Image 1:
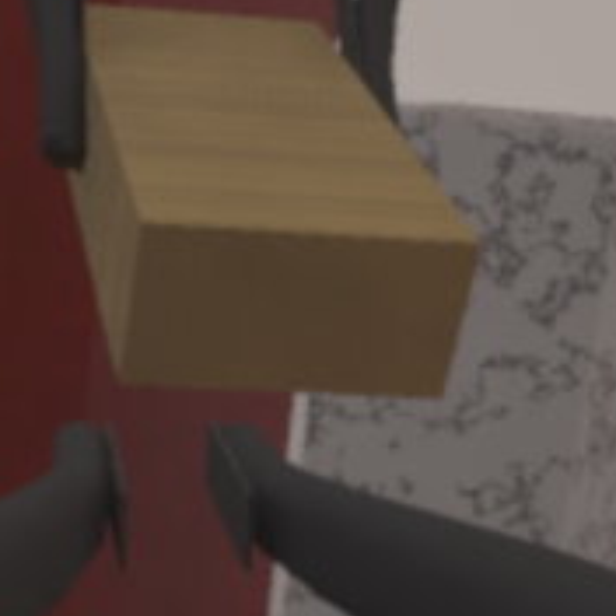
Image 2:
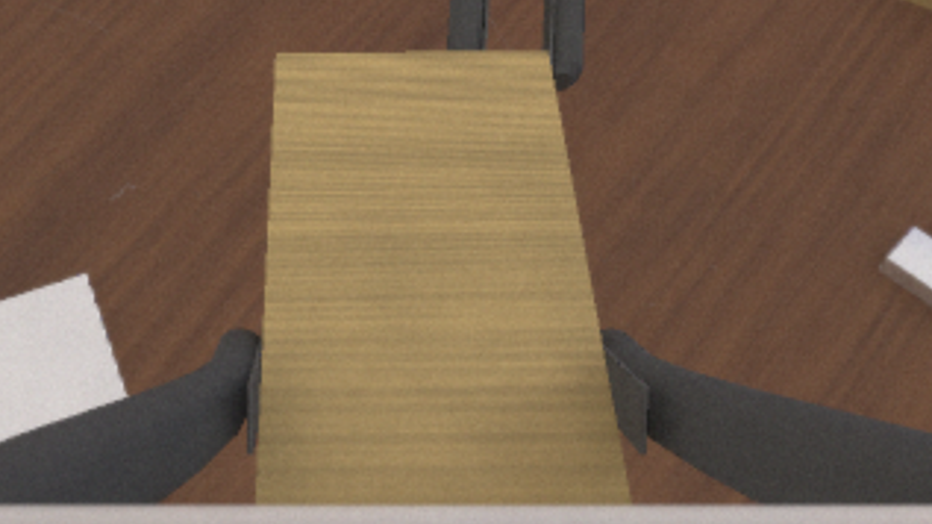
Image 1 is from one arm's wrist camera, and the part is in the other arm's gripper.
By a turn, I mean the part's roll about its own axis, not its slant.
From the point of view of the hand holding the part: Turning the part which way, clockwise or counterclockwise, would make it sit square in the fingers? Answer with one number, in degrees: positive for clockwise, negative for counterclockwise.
1
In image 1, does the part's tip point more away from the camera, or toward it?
Toward
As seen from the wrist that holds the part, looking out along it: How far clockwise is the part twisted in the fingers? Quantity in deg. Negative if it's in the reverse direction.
-1
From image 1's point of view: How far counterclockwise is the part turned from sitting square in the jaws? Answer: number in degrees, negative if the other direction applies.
-1
